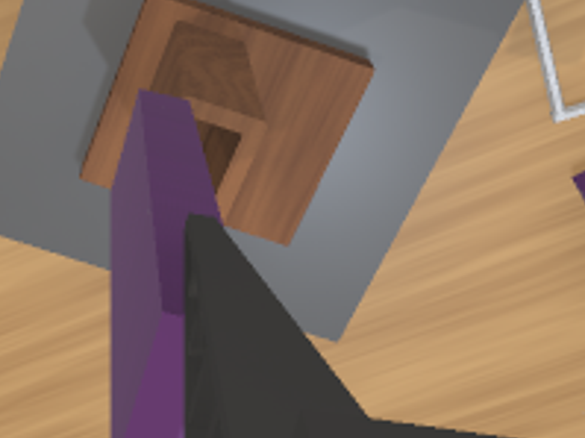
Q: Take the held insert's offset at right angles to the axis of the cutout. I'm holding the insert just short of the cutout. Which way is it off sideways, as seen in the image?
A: Left.
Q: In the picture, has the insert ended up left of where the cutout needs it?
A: Yes
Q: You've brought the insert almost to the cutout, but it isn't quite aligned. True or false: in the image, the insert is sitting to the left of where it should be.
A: True
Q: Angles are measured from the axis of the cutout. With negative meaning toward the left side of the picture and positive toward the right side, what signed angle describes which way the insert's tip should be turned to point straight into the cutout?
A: +3°
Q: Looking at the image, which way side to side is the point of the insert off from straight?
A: Left
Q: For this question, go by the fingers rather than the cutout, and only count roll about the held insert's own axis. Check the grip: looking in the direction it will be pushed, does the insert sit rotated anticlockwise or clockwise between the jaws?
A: It sits rotated clockwise between the jaws.
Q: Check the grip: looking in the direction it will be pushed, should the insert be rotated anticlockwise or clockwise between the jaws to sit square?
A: It should be rotated anticlockwise between the jaws.
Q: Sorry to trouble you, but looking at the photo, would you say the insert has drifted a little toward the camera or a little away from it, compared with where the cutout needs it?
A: toward
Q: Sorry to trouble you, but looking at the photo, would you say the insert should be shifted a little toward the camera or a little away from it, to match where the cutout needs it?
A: away
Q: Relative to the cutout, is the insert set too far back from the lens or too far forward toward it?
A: Too far forward toward the lens, 10.1 mm.
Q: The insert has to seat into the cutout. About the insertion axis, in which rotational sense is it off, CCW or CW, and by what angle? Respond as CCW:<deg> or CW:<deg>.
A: CCW:5
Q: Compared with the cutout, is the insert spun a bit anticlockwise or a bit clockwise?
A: anticlockwise
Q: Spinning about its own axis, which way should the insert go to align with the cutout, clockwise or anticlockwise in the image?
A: It should go clockwise.
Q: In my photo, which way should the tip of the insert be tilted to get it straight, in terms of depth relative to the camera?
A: Toward the camera
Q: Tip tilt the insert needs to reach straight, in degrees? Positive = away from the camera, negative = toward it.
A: -6°
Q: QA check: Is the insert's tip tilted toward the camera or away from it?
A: The tip is tilted 6° away from the camera.
